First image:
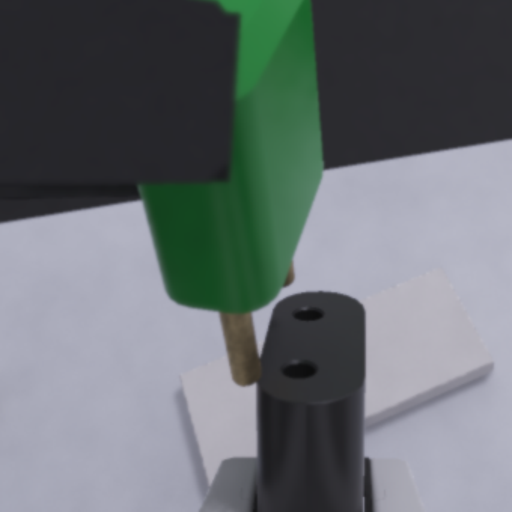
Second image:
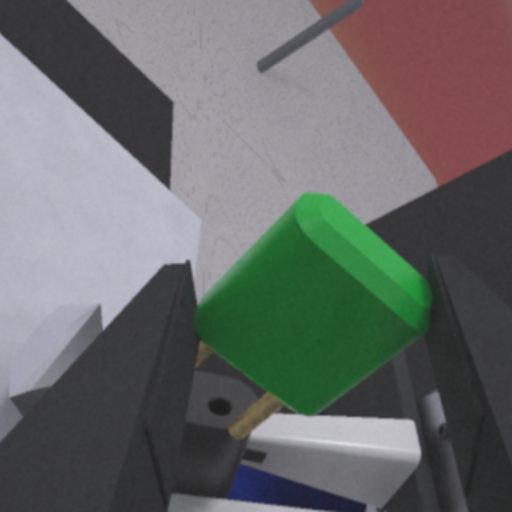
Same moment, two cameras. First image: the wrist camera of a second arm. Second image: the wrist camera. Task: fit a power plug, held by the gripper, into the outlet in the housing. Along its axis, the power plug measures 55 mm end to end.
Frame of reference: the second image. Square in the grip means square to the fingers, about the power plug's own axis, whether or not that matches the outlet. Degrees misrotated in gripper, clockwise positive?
+13°
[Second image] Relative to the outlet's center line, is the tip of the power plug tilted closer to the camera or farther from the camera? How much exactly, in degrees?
Farther, 1 degree
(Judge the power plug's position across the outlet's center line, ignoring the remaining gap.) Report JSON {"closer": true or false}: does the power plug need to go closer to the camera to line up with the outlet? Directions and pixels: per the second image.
{"closer": false}
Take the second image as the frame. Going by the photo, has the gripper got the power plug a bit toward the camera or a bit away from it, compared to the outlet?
A bit toward the camera, 5 mm.
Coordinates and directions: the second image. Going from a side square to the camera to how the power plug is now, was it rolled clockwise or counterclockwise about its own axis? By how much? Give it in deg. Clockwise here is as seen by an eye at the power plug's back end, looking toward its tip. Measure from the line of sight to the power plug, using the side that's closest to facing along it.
Counterclockwise, 18 degrees
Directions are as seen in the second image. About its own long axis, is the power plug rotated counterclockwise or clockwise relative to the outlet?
Clockwise
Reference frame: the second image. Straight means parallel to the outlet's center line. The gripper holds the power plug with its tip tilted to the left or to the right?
The tip is tilted to the left.
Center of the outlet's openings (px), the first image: (304, 339)
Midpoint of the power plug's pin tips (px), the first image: (265, 325)
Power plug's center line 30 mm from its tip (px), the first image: (242, 175)
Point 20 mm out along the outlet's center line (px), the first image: (304, 221)
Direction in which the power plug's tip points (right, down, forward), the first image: [0.05, 0.82, 0.57]
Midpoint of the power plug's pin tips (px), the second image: (201, 407)
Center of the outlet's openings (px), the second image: (178, 398)
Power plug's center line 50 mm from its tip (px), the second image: (358, 269)
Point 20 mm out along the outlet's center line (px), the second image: (194, 334)
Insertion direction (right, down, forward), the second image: [-0.29, 0.75, 0.60]
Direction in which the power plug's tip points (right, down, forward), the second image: [-0.66, 0.57, 0.50]
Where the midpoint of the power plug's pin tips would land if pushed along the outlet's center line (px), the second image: (197, 421)
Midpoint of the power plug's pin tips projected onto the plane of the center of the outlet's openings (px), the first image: (265, 353)
